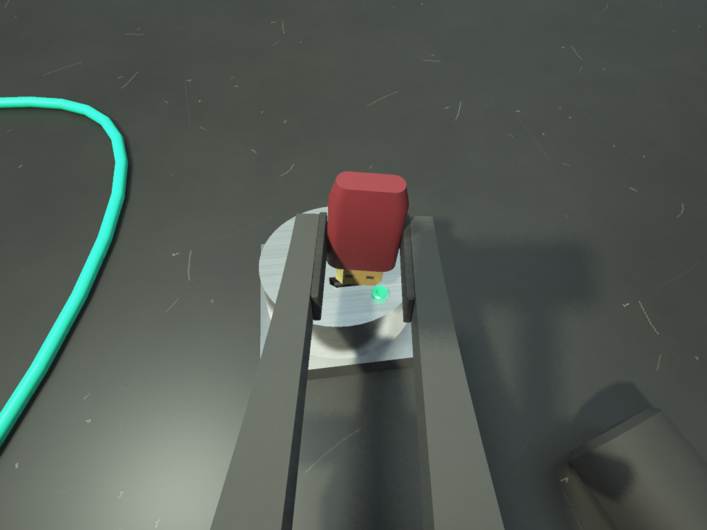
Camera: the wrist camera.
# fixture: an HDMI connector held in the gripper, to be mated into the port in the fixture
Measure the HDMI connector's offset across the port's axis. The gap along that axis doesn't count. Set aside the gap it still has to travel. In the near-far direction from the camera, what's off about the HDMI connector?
It's too near the camera.

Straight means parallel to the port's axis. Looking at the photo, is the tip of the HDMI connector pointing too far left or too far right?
It's pointing too far left.

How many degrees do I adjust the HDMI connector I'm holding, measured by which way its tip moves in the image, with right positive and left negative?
3.9°

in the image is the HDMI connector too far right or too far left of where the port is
too far right

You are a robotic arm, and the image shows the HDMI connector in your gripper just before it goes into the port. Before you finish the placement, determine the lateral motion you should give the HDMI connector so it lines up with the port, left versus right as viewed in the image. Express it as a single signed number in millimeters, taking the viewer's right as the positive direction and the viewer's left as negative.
-2.8 mm

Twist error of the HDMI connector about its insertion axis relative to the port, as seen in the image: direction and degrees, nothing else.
clockwise 9.1°

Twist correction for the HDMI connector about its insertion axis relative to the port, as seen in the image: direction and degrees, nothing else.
counterclockwise 9.1°

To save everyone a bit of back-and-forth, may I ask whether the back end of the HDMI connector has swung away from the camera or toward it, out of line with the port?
Toward
